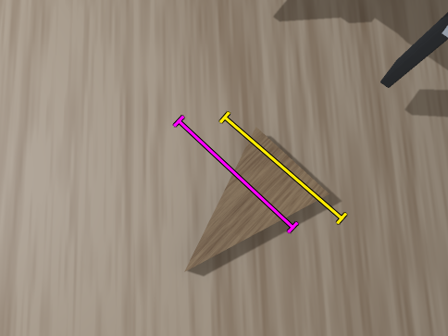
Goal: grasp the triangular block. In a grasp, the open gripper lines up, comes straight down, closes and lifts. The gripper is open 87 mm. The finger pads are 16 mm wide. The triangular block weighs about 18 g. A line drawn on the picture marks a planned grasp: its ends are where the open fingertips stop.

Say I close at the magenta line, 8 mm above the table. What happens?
It's held firmly, and lifts cleanly.
